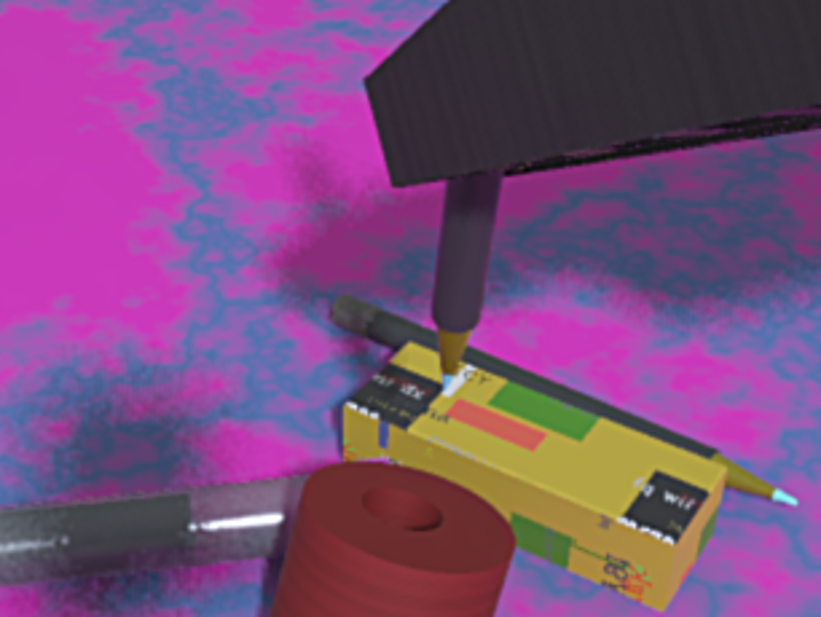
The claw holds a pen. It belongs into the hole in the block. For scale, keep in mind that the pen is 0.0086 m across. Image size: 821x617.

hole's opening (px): (402, 508)
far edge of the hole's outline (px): (407, 491)
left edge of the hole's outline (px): (361, 496)
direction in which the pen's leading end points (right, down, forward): [-0.04, 0.66, 0.75]
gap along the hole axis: 26 mm
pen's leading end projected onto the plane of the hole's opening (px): (409, 515)

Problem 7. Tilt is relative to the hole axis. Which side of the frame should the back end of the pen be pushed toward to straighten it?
Right

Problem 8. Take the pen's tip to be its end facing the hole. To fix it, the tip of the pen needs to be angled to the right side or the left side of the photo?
It needs to be angled to the left side.

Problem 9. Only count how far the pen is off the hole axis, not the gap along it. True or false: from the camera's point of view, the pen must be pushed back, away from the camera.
True

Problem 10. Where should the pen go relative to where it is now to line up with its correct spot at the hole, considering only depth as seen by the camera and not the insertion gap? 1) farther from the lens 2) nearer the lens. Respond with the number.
1

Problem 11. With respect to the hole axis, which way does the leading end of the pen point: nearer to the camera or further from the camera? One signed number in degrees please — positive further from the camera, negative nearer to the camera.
31

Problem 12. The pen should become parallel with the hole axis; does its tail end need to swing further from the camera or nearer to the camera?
further

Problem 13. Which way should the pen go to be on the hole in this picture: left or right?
left
